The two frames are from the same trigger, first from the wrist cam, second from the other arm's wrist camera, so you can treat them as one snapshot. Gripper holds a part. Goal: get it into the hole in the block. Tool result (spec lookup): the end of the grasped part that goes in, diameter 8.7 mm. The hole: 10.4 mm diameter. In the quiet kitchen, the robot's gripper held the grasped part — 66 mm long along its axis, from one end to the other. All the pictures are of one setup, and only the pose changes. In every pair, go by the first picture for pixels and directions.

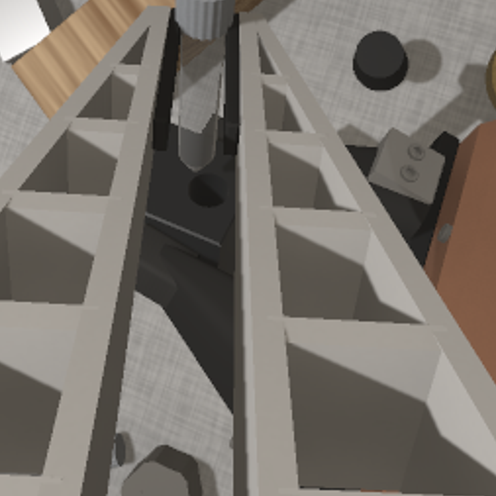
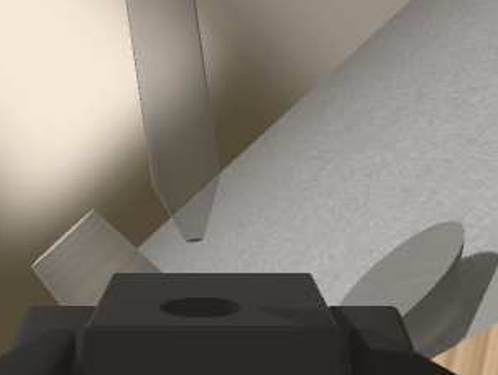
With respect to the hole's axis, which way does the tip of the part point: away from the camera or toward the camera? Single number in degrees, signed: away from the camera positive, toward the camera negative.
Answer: 8
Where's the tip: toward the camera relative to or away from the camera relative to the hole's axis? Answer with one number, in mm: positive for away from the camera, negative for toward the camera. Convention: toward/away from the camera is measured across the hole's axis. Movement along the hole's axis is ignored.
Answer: 0.5
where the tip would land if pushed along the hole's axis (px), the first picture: (194, 187)

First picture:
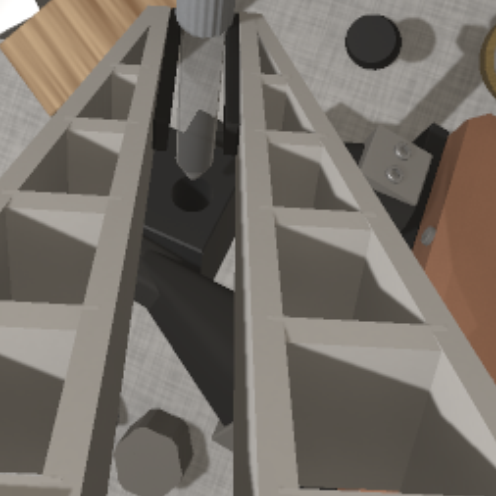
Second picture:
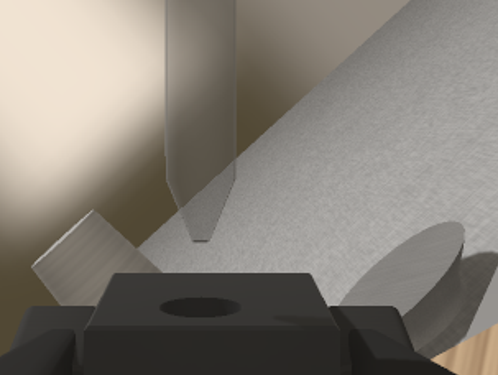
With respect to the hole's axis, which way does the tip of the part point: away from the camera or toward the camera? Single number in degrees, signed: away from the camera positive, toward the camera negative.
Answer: 0
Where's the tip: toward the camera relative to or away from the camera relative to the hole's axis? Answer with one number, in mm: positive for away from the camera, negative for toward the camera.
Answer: 0.0
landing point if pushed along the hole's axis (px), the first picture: (191, 193)

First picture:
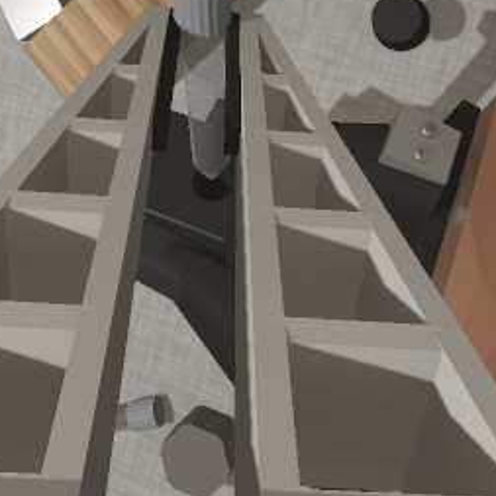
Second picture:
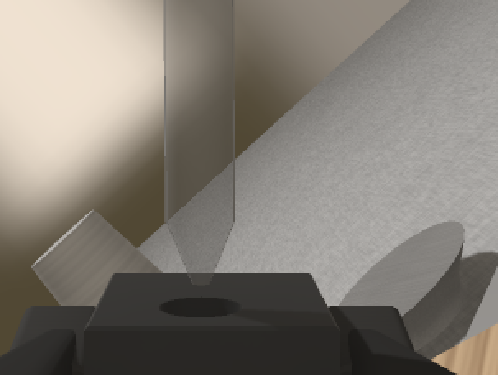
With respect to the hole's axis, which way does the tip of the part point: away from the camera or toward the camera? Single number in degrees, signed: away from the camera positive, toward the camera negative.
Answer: 0
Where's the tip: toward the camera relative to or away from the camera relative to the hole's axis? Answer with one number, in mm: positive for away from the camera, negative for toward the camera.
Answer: 0.0
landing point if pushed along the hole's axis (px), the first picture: (212, 182)

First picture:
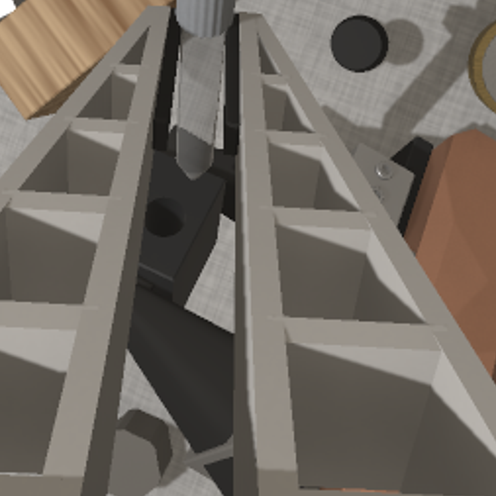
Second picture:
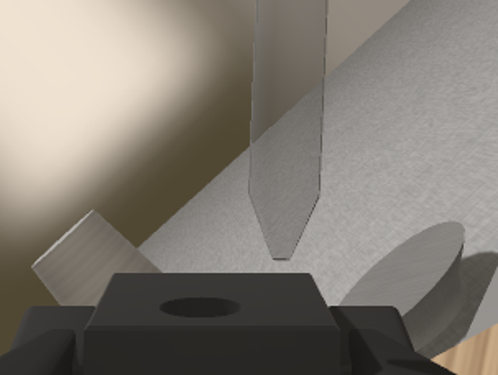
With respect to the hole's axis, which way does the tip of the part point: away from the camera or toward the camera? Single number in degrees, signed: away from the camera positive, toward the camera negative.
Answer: -3
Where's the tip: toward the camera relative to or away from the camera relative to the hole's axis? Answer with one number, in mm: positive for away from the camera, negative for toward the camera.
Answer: 8.0
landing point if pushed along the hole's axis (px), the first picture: (192, 188)
